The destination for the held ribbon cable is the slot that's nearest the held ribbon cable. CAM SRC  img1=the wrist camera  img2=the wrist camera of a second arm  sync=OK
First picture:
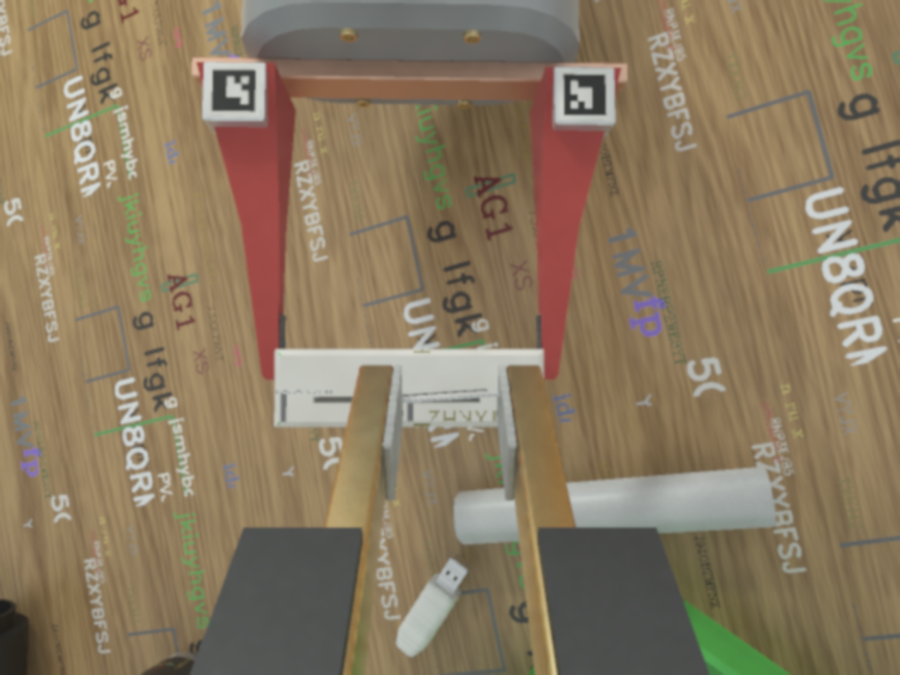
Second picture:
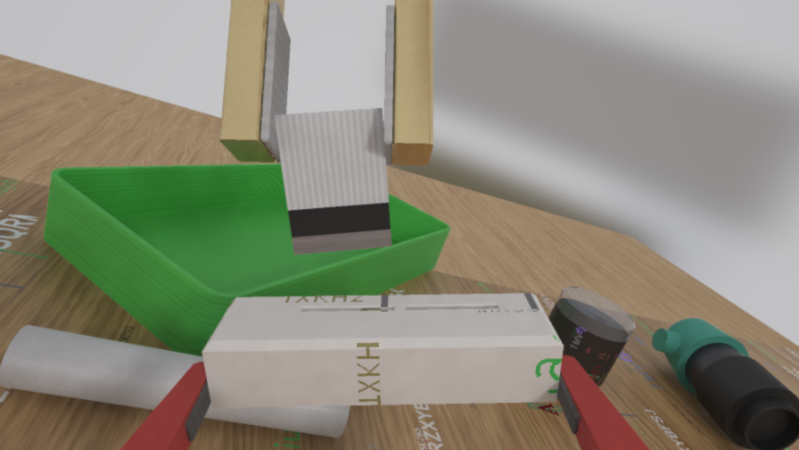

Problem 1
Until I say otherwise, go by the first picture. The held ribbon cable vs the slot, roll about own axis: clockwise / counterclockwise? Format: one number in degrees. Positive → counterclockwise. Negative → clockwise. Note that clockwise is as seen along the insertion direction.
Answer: +4
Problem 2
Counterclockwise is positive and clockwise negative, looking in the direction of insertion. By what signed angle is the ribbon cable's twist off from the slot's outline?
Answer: +4°
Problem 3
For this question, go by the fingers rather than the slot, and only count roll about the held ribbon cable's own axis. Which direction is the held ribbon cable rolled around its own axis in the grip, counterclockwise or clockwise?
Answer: Counterclockwise
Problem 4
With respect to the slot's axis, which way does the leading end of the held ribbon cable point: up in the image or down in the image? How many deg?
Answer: 0 degrees
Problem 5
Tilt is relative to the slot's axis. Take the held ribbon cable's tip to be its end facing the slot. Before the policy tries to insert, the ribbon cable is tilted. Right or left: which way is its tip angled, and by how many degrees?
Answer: Left, 3 degrees
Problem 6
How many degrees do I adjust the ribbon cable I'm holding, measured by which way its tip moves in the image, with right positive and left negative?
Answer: 3°
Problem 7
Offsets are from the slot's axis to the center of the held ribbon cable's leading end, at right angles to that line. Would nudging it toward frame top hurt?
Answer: Yes
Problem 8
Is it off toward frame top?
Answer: Yes
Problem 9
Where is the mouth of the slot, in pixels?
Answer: (441, 399)
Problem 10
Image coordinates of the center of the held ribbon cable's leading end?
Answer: (442, 393)
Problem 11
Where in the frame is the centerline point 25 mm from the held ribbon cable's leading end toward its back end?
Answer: (449, 397)
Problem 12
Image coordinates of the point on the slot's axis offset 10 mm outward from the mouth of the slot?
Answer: (441, 401)
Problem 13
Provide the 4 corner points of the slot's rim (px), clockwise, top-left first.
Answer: (402, 396), (480, 396), (480, 402), (402, 402)
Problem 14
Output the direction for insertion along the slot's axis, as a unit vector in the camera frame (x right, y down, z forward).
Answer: [-0.03, 0.04, 1.00]
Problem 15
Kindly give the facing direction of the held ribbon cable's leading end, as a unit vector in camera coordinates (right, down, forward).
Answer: [-0.08, 0.05, 1.00]
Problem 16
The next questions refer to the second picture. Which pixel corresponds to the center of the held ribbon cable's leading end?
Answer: (343, 249)
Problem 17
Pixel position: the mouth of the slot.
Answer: (347, 308)
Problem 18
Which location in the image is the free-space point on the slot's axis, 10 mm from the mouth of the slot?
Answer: (345, 269)
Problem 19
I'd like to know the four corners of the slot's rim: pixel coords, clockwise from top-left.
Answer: (301, 307), (393, 305), (393, 309), (300, 310)
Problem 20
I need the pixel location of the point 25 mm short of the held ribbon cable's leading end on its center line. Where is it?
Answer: (331, 133)
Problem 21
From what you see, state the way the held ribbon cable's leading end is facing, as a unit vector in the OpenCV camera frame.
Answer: [0.05, 0.93, 0.36]
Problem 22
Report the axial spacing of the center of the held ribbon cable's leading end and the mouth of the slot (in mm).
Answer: 15.8 mm
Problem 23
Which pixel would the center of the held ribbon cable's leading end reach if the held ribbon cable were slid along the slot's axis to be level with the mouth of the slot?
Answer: (346, 313)
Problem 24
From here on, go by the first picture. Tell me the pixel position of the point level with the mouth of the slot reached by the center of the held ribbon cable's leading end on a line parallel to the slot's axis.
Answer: (441, 391)
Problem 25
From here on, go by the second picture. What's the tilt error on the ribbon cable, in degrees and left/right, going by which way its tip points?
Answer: 3° right
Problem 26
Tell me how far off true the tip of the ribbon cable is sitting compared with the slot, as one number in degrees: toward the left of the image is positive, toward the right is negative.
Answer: -3°
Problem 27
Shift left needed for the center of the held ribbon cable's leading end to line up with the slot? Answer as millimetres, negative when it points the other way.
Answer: -0.2
